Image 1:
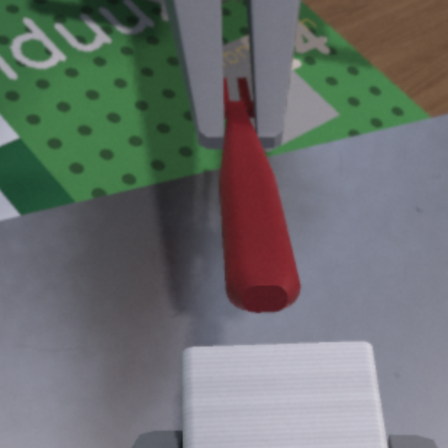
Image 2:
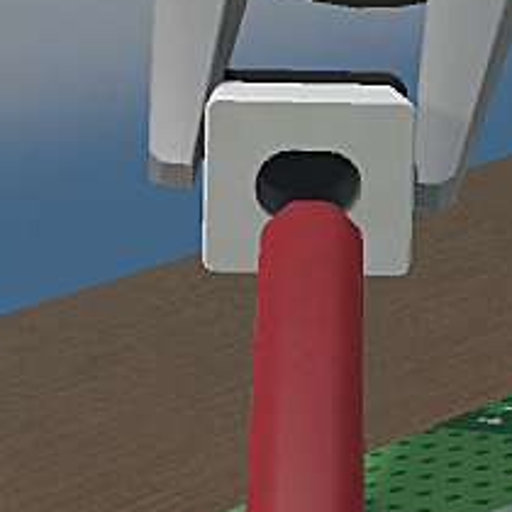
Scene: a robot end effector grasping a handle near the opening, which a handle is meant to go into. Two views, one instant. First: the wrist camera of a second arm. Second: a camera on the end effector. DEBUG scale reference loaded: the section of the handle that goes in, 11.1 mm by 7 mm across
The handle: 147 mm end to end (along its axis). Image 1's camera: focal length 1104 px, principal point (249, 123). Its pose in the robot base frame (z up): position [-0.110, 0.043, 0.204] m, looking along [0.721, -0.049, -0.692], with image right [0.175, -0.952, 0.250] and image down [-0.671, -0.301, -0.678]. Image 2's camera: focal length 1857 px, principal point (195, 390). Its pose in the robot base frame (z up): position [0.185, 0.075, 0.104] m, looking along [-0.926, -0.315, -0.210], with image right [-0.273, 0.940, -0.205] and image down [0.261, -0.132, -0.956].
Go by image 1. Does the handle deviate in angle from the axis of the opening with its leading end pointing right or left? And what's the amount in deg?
Right, 2°
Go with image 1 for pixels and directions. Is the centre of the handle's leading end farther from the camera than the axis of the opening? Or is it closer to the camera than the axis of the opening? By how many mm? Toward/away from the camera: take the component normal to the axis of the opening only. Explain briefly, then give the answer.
Leading end at (264, 299), opening at (273, 383)
Gap along the axis ≈ 14.6 mm
Pushed straight in, it lands at (272, 389)
Its miss has a component of 6.2 px farther from the camera
Scale that way ≈ 3.74 px/mm
Offset = 6.2 / 3.74 = 1.7 mm
Final answer: Farther, 1.7 mm
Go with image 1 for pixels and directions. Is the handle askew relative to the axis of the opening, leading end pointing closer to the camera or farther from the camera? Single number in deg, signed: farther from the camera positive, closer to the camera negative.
-33
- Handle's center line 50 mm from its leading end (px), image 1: (248, 191)
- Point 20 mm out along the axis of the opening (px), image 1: (264, 261)
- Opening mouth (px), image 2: (308, 187)
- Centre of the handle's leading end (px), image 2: (311, 216)
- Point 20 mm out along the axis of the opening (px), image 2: (312, 206)
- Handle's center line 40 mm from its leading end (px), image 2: (305, 485)
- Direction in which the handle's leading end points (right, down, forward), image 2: [0.06, -0.70, 0.71]
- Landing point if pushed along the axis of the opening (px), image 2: (309, 201)
